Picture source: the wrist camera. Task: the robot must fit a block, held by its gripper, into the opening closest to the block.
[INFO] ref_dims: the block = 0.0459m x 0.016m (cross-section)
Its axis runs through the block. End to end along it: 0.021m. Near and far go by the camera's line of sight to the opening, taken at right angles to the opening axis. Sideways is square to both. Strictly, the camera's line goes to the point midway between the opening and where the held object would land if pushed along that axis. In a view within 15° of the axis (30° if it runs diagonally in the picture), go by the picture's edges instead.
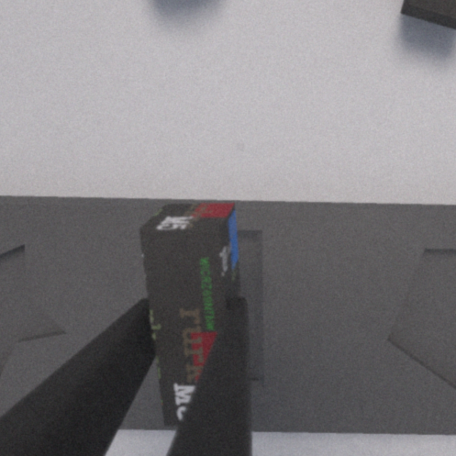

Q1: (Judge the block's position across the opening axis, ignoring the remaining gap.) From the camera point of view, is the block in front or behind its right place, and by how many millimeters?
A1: In front, 14.1 mm
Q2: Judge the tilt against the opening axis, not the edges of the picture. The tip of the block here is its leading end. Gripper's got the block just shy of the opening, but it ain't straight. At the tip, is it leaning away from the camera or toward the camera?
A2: Toward
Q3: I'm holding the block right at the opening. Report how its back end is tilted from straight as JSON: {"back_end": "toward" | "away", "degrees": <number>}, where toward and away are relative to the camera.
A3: {"back_end": "away", "degrees": 2}
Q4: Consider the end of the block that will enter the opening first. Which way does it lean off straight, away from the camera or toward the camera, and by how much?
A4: Toward the camera, 2°
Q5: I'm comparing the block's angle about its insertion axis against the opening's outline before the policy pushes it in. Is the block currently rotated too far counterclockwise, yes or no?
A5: Yes.
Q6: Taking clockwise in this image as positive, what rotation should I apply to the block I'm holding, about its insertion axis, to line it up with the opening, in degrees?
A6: +2°
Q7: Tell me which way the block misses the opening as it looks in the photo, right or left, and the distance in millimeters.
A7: Left, 6.8 millimeters
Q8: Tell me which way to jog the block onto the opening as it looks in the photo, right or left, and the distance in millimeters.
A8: Right, 6.8 millimeters
